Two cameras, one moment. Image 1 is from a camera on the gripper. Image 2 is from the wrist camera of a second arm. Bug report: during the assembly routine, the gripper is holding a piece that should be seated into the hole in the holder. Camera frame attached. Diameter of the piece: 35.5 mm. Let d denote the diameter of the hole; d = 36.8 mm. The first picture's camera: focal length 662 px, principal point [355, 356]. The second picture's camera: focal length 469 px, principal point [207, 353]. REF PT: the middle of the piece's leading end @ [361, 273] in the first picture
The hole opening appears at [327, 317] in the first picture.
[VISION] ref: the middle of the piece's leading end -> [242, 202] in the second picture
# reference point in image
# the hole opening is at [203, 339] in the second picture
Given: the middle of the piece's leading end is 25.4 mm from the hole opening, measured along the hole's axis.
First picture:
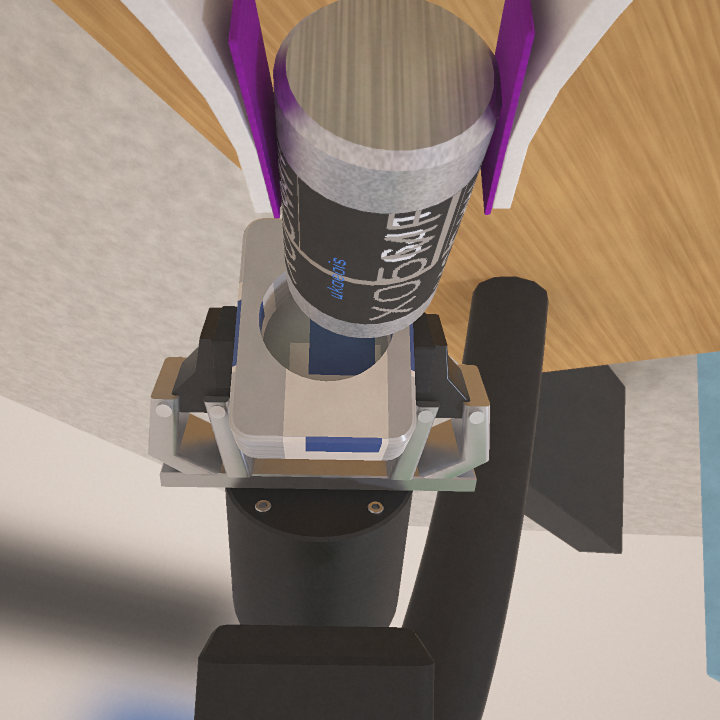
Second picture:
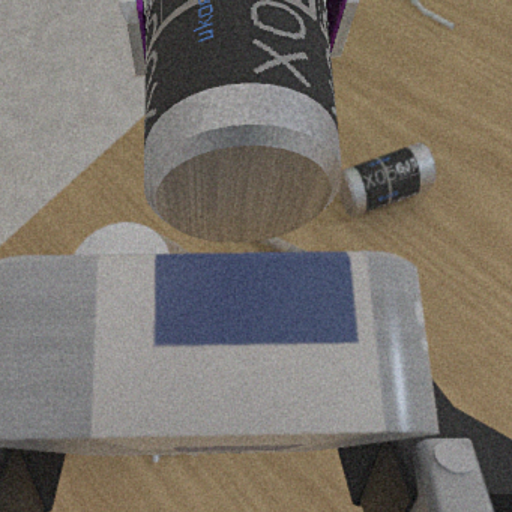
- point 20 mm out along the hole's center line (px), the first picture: [329, 281]
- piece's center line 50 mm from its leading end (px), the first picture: [383, 121]
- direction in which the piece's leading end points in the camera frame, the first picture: [-0.06, 0.39, 0.92]
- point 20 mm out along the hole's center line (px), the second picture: [201, 232]
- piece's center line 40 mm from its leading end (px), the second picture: [234, 25]
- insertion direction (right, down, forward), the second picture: [0.02, 0.97, -0.23]
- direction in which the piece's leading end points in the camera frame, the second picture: [0.02, 0.97, -0.23]
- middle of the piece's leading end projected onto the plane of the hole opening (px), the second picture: [247, 337]
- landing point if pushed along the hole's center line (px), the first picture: [355, 320]

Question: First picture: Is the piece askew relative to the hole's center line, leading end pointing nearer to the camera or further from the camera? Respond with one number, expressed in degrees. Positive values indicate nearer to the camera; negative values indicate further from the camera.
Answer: 0

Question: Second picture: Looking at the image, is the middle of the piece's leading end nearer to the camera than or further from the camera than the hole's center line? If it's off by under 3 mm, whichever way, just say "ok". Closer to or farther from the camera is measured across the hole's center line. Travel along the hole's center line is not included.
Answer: ok
